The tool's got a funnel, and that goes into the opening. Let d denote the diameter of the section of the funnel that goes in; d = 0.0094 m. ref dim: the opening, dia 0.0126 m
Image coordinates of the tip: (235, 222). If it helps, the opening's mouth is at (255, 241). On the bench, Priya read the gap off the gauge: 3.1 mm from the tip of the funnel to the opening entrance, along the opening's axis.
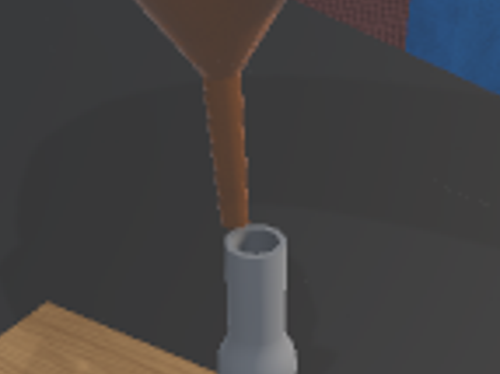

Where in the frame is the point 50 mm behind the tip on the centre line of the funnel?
(217, 30)
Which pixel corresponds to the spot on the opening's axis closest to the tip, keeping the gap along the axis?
(255, 231)
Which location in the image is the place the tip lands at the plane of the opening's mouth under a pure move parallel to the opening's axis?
(235, 232)
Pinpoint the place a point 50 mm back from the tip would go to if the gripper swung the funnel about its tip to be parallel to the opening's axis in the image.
(229, 31)
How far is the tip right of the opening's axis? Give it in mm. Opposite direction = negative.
-5
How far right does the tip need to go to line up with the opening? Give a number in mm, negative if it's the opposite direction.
5
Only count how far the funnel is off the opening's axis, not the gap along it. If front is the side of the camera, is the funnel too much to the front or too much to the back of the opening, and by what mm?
Too much to the back, 5 mm.
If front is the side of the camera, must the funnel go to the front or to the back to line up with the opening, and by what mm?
To the front, 5 mm.
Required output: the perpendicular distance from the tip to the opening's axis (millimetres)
7 mm
